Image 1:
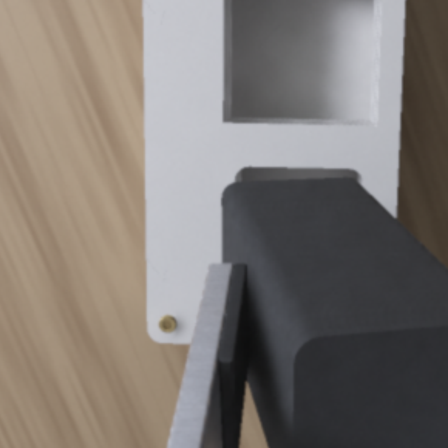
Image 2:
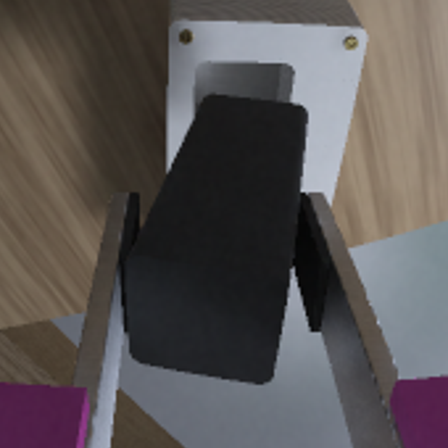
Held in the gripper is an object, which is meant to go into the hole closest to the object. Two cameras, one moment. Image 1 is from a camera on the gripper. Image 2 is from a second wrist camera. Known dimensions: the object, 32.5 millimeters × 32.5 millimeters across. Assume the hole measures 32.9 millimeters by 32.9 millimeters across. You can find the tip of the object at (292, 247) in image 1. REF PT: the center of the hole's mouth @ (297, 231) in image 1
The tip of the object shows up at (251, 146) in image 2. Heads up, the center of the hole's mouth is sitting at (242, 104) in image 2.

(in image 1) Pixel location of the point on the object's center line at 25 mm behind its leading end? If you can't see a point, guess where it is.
(317, 289)
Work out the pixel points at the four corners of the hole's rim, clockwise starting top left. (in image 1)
(234, 166), (363, 168), (359, 294), (233, 291)
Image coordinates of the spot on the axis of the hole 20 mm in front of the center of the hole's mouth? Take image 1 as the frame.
(297, 247)
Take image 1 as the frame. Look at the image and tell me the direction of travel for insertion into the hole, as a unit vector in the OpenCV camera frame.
[0.00, -0.18, 0.98]
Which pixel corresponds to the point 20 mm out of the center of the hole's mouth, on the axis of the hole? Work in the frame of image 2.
(247, 139)
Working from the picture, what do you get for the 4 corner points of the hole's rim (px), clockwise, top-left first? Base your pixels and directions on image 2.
(195, 60), (296, 63), (284, 144), (192, 142)
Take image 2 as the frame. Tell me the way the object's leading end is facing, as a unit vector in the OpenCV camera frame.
[0.22, -0.49, 0.84]
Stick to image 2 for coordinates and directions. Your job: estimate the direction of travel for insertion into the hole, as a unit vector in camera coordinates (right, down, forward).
[0.00, -0.62, 0.78]
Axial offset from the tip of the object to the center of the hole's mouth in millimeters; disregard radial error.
22.5 mm
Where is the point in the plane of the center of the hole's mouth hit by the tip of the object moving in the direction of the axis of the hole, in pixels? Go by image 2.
(245, 106)
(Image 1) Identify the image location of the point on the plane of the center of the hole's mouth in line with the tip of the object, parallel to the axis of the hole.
(293, 228)
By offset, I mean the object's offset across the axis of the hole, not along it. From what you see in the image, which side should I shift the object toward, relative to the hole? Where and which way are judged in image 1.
The right
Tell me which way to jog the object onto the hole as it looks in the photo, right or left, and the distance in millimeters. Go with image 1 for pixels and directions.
Right, 1.1 millimeters
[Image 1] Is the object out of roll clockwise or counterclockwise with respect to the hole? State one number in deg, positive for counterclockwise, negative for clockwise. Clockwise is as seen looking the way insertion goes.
1
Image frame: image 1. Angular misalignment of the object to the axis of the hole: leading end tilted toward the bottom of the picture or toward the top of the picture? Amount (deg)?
up, 8°
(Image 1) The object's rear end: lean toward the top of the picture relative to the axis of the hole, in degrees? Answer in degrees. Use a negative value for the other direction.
-8
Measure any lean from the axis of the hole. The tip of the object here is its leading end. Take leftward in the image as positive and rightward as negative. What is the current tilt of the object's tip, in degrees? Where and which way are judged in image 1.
13°
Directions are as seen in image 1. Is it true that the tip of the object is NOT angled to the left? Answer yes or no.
no
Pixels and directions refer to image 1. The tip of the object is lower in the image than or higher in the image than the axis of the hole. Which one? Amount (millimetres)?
higher, 0.7 mm
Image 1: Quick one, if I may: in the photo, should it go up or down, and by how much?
Down, 0.7 mm
